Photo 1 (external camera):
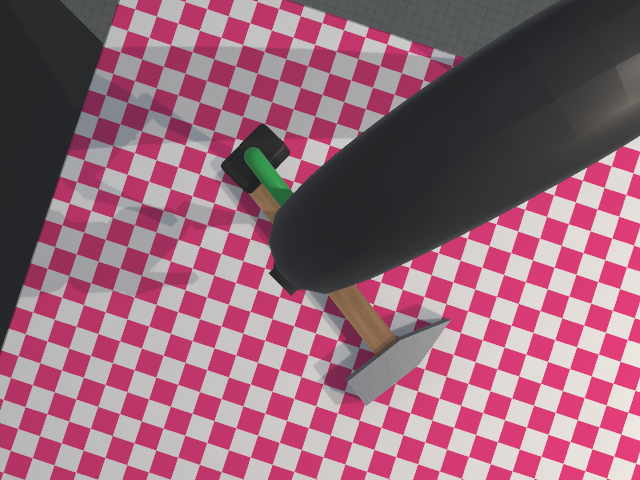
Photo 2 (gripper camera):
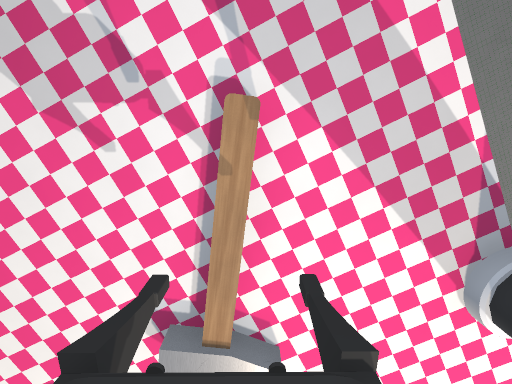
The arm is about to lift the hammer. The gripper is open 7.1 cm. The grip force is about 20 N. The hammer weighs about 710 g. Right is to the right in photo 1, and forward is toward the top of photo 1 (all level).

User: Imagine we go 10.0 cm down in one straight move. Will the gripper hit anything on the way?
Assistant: Yes.
